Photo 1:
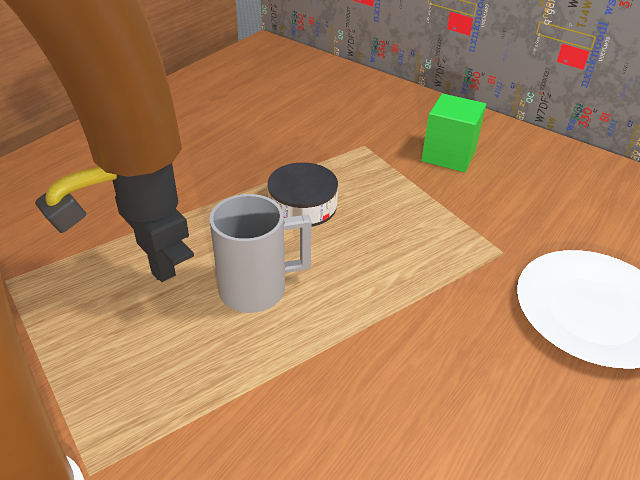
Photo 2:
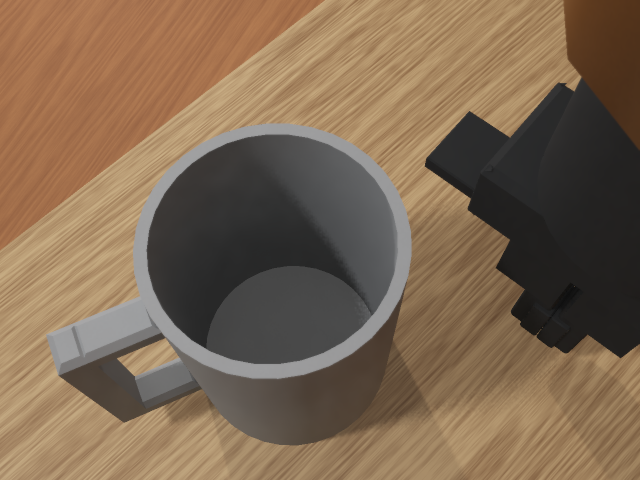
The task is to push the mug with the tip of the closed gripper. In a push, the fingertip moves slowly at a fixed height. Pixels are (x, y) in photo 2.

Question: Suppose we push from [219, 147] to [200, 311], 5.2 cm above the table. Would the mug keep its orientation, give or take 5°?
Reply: No
